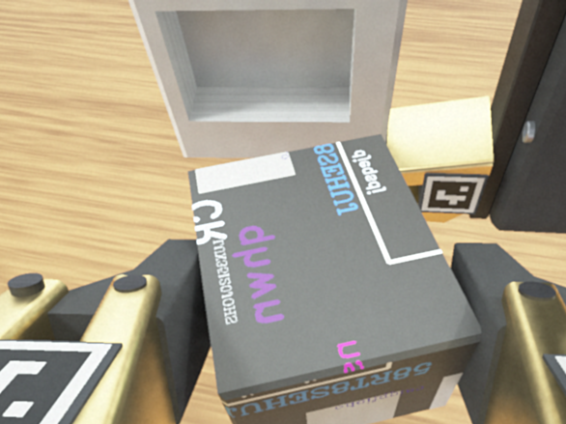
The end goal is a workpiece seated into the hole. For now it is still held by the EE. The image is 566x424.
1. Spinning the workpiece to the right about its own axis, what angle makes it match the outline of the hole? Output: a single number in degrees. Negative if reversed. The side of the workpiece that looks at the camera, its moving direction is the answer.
0
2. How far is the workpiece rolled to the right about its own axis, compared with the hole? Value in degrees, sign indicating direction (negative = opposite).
0
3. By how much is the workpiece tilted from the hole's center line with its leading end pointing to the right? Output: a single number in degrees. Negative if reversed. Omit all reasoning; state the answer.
-15
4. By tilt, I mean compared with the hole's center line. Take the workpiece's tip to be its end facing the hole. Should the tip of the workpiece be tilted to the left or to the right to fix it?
The tip should be tilted to the right.
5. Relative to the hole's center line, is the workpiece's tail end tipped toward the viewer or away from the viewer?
Toward
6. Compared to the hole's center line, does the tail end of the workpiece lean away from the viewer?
No
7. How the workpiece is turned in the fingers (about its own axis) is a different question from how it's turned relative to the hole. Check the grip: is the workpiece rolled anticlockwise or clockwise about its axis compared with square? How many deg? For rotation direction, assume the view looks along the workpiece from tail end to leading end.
Anticlockwise, 1 degree
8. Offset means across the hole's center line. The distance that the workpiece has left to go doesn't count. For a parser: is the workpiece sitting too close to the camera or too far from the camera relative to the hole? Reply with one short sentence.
It is too far from the camera.
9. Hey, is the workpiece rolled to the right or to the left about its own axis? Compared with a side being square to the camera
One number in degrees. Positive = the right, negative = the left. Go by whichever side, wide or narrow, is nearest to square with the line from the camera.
8
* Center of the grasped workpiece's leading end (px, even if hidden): (289, 198)
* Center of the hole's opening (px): (262, 72)
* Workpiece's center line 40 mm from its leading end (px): (338, 358)
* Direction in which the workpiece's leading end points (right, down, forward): [-0.22, -0.80, 0.57]
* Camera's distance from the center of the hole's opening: 12.3 cm
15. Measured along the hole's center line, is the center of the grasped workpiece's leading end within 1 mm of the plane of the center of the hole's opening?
No
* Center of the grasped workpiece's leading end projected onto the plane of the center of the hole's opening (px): (297, 103)
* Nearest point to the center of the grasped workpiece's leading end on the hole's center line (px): (248, 169)
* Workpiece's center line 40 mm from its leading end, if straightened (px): (274, 374)
